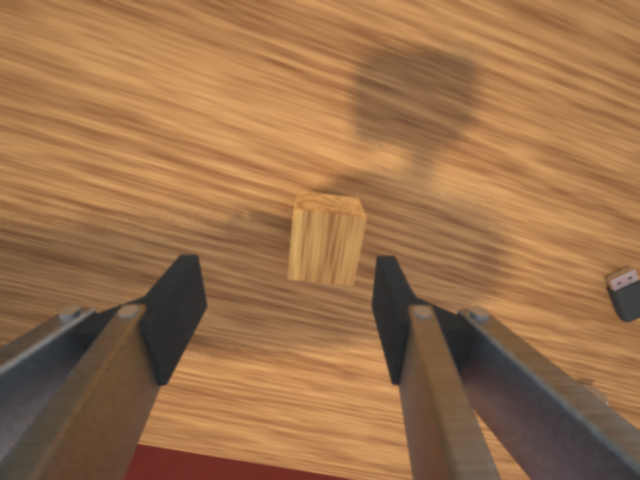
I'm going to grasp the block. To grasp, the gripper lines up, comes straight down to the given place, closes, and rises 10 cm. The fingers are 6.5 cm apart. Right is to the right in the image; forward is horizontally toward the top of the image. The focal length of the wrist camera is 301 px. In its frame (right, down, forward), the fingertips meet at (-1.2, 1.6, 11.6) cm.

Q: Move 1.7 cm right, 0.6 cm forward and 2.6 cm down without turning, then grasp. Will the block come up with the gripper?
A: No

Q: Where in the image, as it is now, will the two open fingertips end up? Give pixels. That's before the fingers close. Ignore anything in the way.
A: (258, 239) and (401, 239)
